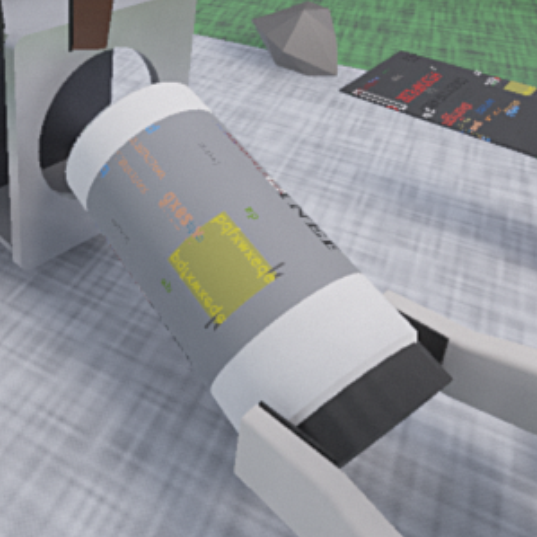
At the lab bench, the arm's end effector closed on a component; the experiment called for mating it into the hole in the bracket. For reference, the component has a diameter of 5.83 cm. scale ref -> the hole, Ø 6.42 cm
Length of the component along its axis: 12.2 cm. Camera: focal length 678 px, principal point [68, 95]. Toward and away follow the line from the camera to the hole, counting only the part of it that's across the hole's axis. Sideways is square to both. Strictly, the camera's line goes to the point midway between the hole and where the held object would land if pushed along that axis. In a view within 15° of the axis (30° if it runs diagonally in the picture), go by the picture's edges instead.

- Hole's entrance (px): [103, 125]
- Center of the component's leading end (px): [130, 138]
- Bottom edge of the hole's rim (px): [63, 197]
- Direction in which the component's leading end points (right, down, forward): [-0.50, -0.65, 0.58]
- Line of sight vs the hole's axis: 50°
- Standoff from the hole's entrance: 13.4 mm
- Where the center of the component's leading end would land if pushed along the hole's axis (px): [106, 124]

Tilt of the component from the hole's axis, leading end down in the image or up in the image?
Up

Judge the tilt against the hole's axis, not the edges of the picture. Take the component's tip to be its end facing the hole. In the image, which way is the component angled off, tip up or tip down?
Tip up

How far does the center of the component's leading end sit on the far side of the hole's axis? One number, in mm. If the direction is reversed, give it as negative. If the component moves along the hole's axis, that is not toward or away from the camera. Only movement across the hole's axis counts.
1.1
